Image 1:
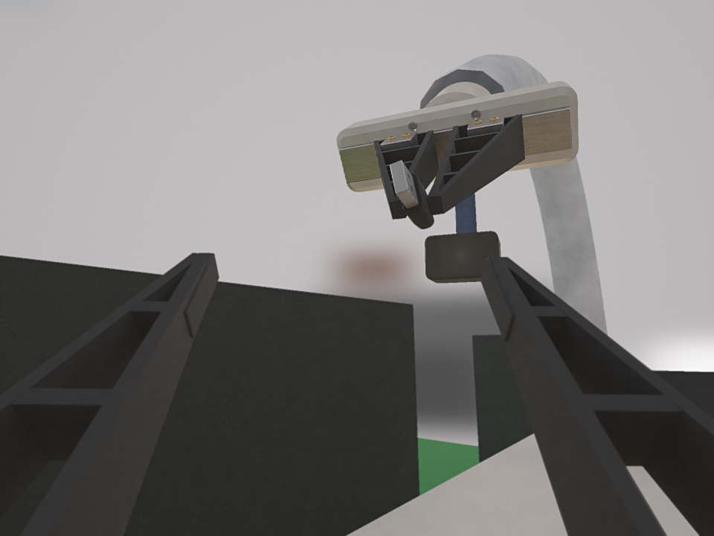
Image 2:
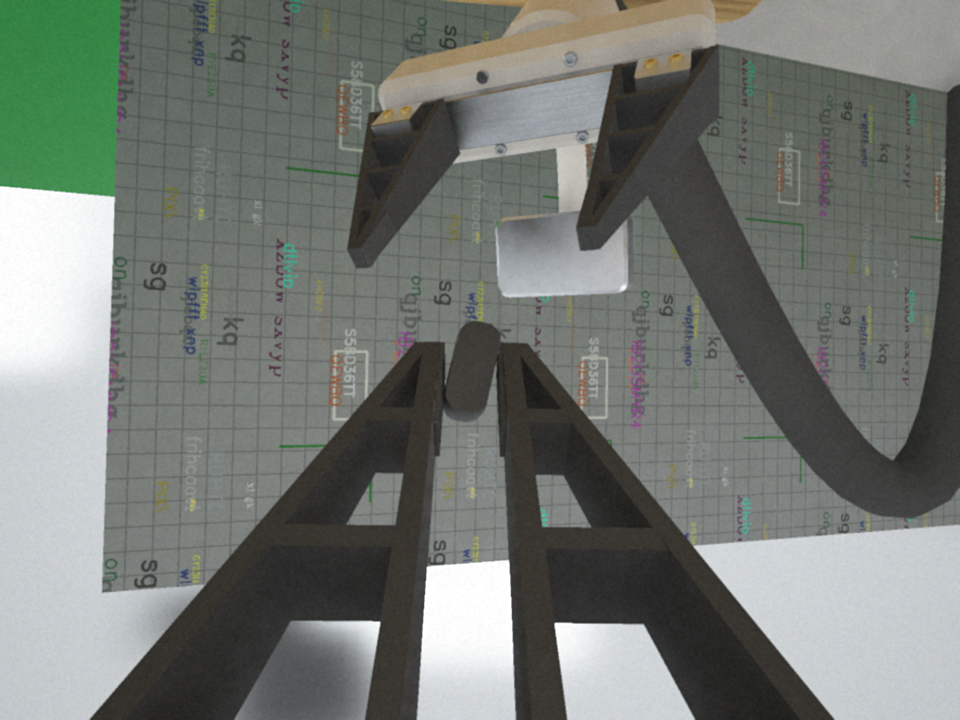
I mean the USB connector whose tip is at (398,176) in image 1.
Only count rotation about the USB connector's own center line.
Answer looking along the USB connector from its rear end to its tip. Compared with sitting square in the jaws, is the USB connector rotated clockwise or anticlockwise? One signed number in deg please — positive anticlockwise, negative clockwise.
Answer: -12
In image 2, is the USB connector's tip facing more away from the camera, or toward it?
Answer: Away
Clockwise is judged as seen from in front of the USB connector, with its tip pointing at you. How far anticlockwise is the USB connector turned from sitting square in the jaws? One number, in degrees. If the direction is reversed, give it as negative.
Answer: +12
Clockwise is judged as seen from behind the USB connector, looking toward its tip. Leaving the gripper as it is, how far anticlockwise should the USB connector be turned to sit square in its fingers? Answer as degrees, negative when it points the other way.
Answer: +12
